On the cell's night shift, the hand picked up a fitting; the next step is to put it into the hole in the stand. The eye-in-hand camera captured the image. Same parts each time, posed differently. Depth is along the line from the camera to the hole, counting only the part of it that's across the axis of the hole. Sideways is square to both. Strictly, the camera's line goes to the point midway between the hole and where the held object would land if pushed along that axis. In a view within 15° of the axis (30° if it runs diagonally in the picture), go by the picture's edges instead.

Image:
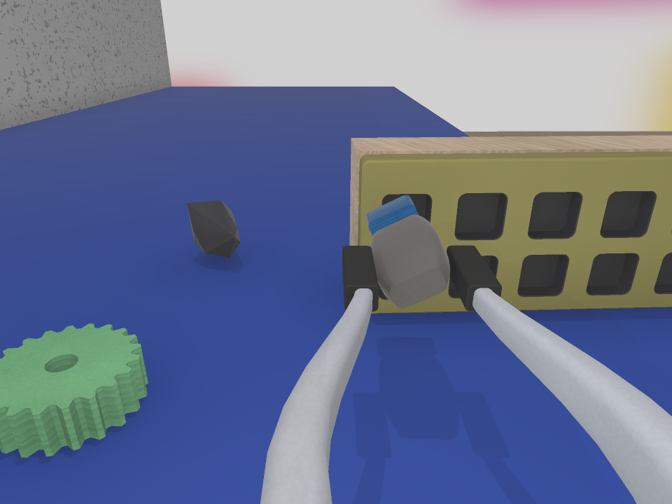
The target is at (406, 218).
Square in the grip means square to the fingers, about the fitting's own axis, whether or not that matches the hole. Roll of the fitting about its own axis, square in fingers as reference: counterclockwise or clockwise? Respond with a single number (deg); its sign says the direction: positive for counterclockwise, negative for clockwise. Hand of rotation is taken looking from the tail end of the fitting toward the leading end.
27
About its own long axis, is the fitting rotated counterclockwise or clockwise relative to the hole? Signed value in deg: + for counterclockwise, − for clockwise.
27
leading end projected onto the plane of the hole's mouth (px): (391, 212)
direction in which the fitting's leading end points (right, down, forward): [-0.01, -0.43, 0.90]
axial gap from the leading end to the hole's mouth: 12.0 mm

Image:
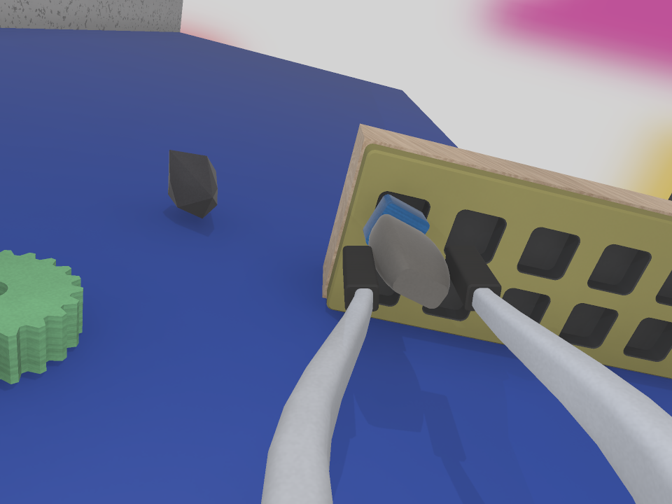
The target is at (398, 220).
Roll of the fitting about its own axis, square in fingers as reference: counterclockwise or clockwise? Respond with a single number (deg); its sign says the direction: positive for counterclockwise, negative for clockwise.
-29
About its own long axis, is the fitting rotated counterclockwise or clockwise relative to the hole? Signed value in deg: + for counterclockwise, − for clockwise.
-16
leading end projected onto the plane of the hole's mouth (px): (392, 221)
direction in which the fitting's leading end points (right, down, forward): [-0.04, -0.43, 0.90]
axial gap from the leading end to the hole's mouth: 0.5 mm

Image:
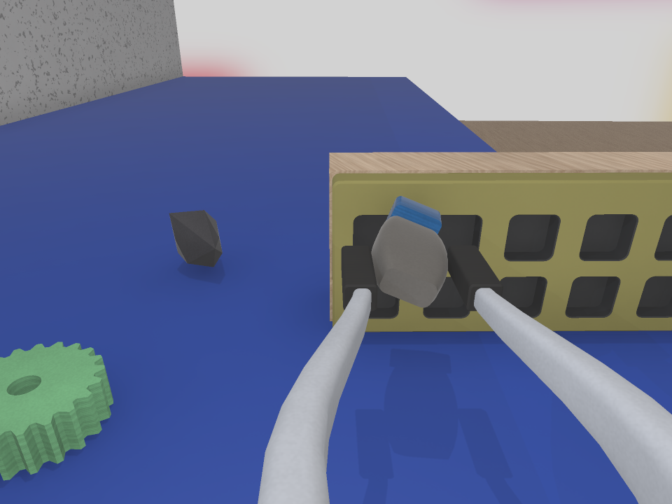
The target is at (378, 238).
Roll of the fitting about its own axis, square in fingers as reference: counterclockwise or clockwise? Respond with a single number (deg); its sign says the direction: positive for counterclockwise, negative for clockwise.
-20
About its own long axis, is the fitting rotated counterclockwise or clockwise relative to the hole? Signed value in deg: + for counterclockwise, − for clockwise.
-20
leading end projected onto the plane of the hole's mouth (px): (407, 217)
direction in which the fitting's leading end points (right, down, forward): [0.15, -0.42, 0.89]
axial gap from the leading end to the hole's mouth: 6.2 mm

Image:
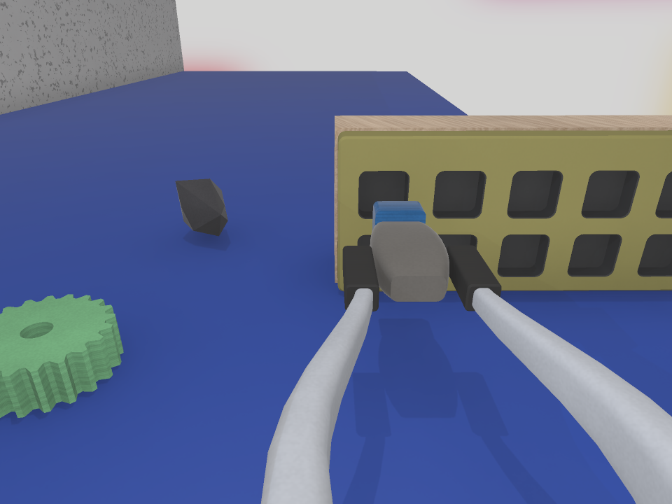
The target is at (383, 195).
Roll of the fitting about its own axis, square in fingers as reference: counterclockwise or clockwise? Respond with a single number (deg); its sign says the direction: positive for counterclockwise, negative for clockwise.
0
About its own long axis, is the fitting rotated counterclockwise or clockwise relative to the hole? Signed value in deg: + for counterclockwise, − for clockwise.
0
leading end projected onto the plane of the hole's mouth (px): (390, 208)
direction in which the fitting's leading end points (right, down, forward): [-0.01, -0.43, 0.90]
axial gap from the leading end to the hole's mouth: 16.0 mm
